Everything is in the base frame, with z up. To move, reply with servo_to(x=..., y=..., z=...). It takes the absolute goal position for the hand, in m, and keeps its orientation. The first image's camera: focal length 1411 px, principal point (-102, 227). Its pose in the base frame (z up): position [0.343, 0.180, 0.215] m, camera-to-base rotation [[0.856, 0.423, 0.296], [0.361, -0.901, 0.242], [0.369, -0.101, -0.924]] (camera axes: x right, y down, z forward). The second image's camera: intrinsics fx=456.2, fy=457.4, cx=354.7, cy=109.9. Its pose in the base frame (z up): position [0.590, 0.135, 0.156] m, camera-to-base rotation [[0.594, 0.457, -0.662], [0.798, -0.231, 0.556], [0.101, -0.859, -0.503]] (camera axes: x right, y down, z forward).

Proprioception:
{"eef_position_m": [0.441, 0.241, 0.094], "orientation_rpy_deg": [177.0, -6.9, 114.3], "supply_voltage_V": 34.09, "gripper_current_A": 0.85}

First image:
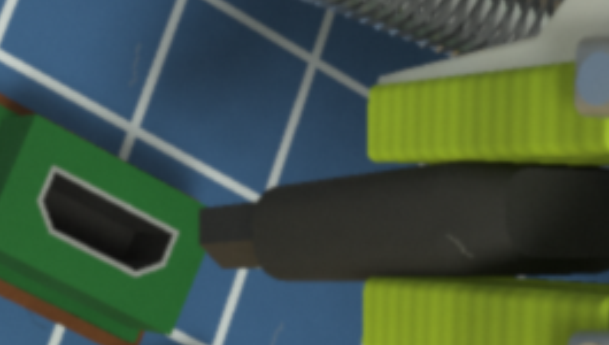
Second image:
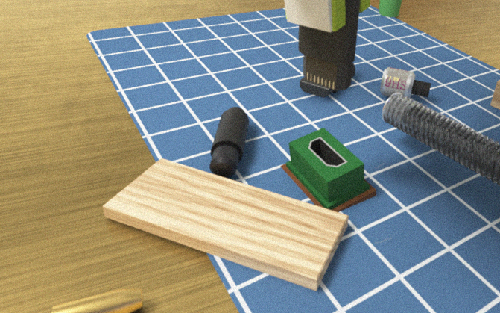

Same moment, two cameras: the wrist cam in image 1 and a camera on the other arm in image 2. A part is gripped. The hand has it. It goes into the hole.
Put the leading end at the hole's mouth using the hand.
servo_to(x=0.439, y=0.247, z=0.051)

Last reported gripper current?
0.85 A
